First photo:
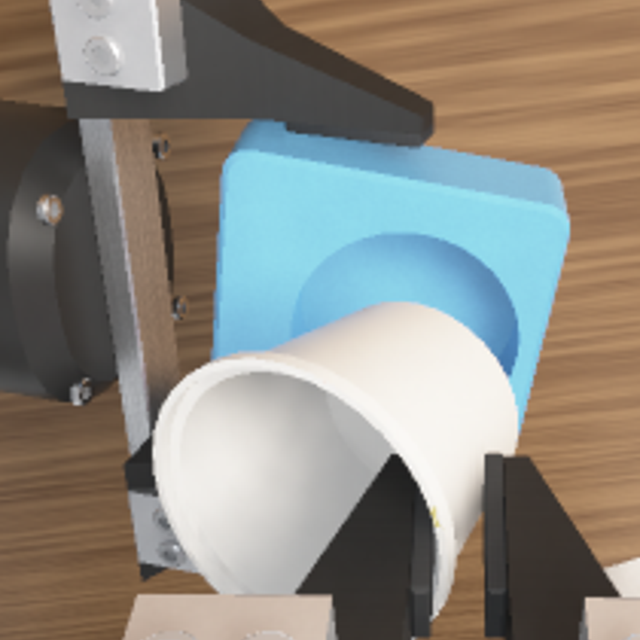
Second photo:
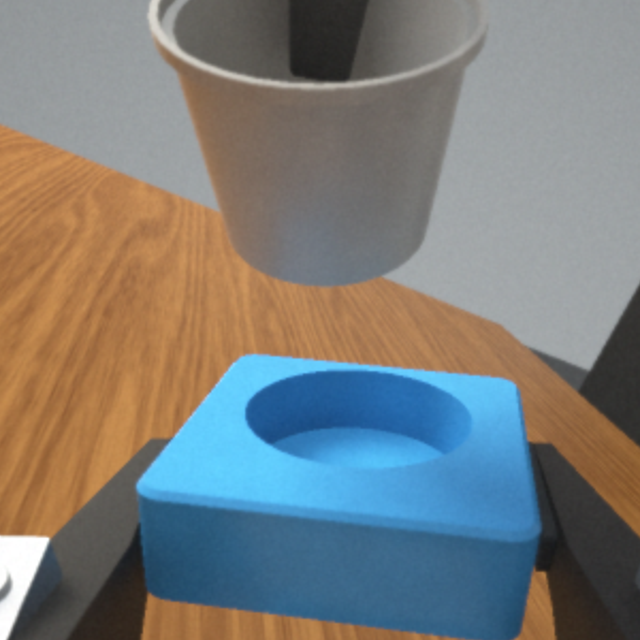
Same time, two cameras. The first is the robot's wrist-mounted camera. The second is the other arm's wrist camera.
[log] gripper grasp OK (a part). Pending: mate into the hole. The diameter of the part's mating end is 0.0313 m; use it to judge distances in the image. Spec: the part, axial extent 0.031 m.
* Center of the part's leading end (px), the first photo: (417, 405)
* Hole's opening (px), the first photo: (405, 339)
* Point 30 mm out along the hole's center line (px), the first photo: (395, 437)
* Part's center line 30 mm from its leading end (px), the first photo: (299, 512)
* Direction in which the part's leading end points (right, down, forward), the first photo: [0.42, -0.47, 0.78]
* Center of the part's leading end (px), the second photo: (327, 219)
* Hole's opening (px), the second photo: (359, 412)
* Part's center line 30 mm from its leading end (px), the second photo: (320, 15)
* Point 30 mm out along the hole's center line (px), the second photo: (368, 234)
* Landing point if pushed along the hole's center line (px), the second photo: (321, 402)
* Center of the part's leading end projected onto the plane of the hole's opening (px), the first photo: (424, 305)

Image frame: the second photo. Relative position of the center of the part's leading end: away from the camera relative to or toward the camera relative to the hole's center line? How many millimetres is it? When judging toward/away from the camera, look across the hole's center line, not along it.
Away, 3 mm

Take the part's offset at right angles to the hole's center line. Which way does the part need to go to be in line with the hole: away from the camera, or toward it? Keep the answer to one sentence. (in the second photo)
It needs to go toward the camera.

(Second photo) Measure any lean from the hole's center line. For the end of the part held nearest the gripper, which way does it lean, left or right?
left

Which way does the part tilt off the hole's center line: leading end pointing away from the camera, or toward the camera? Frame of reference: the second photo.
Away

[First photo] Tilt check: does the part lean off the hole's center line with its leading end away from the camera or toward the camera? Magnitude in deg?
Away, 0.6°

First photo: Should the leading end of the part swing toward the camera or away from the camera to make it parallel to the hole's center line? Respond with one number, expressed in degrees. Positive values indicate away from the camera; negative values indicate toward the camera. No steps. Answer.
-0.6

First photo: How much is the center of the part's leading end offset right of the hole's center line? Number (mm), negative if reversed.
3

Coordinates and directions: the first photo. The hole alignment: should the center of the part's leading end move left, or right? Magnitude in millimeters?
Left, 3 mm
